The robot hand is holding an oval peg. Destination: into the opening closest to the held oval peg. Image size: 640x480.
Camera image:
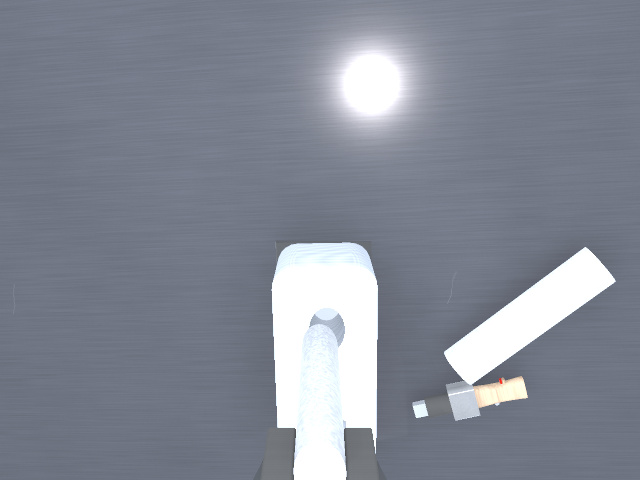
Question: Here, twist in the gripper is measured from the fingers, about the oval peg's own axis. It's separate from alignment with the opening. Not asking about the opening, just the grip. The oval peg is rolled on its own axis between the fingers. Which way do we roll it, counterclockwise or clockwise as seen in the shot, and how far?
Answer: Clockwise, 4°

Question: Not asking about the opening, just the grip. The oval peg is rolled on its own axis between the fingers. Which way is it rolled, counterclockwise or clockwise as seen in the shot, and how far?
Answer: Counterclockwise, 4°

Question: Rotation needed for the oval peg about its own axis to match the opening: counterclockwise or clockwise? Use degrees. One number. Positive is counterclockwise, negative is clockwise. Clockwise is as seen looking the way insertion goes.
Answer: -3

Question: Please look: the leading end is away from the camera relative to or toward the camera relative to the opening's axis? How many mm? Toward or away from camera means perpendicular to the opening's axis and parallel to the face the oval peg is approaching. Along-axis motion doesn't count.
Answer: 6 mm away

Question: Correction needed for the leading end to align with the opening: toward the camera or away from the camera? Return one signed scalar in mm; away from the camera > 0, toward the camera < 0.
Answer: -6
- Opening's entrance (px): (326, 330)
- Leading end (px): (319, 346)
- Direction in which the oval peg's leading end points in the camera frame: [0.00, -0.27, 0.96]
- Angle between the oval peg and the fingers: 0 deg
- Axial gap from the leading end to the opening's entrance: 2 mm
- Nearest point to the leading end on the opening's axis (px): (327, 332)
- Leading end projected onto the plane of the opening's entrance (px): (319, 343)
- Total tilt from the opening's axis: 0 deg
